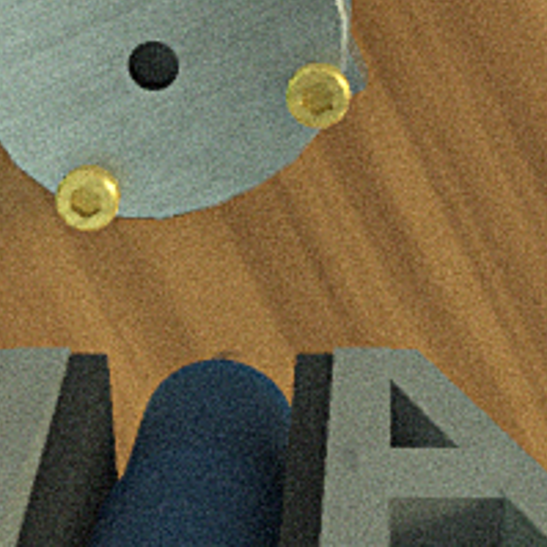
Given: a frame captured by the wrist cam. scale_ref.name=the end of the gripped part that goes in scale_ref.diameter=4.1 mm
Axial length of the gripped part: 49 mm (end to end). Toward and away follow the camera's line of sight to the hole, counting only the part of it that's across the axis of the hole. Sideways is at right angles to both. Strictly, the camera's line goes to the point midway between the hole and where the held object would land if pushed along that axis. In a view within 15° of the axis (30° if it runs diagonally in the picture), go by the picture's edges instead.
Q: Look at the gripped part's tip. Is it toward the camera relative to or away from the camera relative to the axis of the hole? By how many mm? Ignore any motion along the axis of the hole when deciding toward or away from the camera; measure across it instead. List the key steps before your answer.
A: Tip at x=231, y=376, hole at x=153, y=65
Gap along the axis ≈ 22.1 mm
Pushed straight in, it lands at x=261, y=249
Its miss has a component of 135.4 px away from the camera
Scale that way ≈ 11.41 px/mm
Offset = 135.4 / 11.41 = 11.9 mm
Answer: 11.9 mm away

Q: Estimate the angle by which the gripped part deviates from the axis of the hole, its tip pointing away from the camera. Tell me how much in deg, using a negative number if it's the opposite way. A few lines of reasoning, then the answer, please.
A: If it were straight, the gripped part would be seen about 28° from end-on
It's seen about 27° from end-on
Its rear end leans 28 - 27 = 1° toward the camera, so its tip points away from the camera
Answer: +1

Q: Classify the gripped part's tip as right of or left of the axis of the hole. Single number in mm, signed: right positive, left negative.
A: +14.0

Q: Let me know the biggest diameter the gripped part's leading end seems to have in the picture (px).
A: 58

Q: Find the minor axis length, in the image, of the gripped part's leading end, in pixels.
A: 55

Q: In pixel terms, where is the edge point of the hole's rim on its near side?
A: x=162, y=42

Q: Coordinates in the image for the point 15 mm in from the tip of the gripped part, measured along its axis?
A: x=205, y=493

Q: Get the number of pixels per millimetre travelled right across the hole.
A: 11.9
